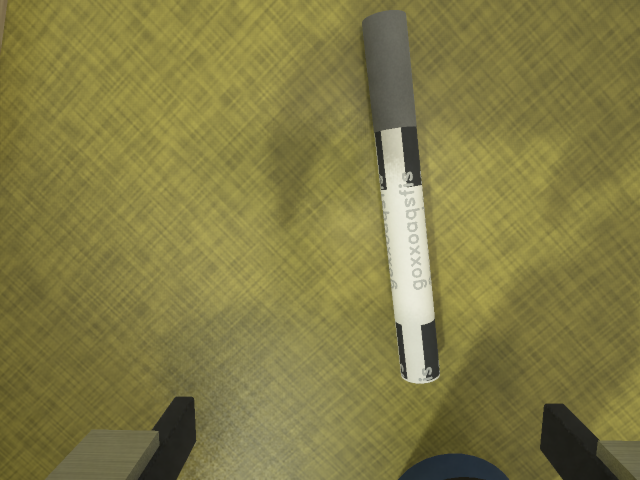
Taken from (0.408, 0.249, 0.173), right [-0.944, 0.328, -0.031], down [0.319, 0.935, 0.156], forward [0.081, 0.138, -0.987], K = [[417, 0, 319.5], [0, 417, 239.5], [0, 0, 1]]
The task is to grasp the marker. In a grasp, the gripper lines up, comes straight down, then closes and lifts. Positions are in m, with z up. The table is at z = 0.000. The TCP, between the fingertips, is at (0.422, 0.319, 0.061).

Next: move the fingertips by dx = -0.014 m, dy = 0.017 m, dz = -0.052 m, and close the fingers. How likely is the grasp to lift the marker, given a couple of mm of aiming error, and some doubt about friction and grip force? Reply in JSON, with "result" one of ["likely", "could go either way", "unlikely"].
{"result": "could go either way"}
